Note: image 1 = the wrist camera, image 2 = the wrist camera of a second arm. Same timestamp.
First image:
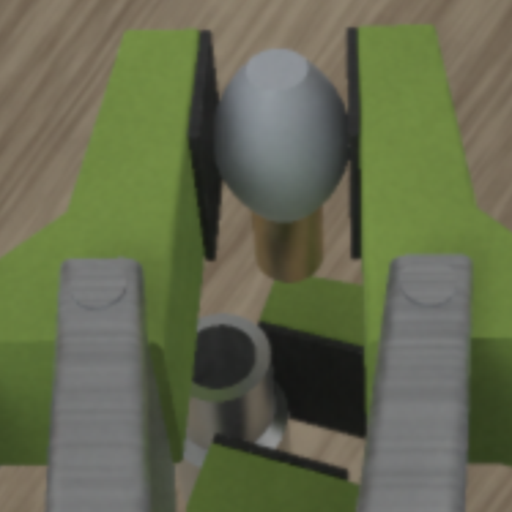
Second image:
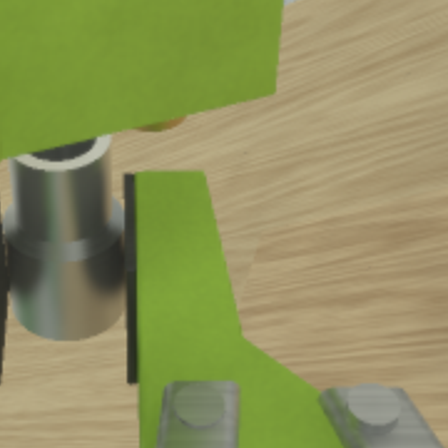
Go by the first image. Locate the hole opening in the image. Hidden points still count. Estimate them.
[218, 356]
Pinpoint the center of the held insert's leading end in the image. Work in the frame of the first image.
[290, 256]
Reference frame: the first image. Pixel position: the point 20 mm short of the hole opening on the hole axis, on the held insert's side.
[203, 246]
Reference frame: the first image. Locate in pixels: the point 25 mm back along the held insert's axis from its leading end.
[279, 103]
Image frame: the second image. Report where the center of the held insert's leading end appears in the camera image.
[151, 110]
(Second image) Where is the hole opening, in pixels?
[58, 138]
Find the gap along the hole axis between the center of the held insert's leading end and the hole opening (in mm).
7.7 mm
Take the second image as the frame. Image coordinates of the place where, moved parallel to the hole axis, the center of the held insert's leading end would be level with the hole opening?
[151, 167]
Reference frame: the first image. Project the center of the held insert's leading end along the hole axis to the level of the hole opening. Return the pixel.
[292, 296]
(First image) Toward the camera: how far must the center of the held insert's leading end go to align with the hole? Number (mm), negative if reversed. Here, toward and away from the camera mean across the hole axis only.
+7.3
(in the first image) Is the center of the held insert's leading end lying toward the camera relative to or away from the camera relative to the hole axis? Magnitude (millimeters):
Away, 7.3 mm
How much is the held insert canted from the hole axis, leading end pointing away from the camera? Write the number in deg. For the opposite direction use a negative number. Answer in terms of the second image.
0
